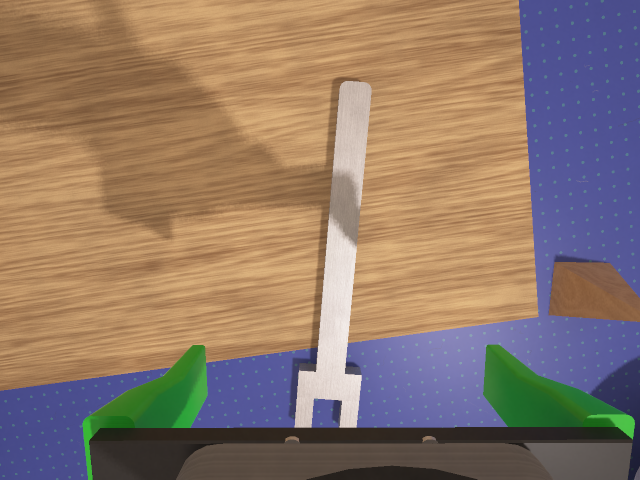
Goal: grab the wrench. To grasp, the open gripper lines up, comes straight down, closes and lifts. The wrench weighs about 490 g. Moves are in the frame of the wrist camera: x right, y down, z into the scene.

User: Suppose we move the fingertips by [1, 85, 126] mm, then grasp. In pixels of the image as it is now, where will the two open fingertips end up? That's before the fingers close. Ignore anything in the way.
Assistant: [258, 430] and [411, 429]

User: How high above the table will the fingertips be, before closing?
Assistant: 8 mm

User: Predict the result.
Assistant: It swings in the fingers, since they grip too far from its center of mass.

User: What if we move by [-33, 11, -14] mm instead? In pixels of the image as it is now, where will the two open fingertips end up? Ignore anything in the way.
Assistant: [102, 415] and [409, 414]

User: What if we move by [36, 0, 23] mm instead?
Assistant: [300, 354] and [542, 353]

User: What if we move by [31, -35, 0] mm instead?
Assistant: [284, 282] and [562, 282]
